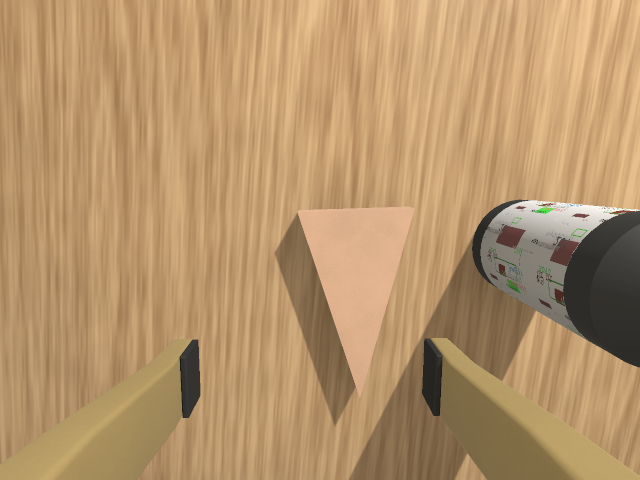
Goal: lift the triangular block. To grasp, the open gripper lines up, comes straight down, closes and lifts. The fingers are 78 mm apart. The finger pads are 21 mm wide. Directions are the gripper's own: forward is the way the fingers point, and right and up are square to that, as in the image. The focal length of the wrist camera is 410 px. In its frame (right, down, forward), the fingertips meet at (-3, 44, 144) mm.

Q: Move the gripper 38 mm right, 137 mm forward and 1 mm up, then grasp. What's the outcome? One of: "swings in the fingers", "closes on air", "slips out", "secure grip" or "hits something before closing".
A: secure grip

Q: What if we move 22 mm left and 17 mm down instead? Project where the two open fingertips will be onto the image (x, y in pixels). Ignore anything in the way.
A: (140, 411) and (360, 410)

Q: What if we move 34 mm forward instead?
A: (221, 331) and (402, 331)

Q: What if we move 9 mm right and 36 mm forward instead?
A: (243, 330) and (421, 329)

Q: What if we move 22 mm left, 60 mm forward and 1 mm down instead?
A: (189, 313) and (347, 313)

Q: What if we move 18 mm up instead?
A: (198, 317) and (425, 316)

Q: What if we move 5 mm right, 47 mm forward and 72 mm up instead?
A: (233, 163) and (411, 163)

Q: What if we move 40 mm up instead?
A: (195, 253) and (427, 253)

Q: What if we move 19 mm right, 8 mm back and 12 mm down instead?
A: (251, 412) and (483, 410)
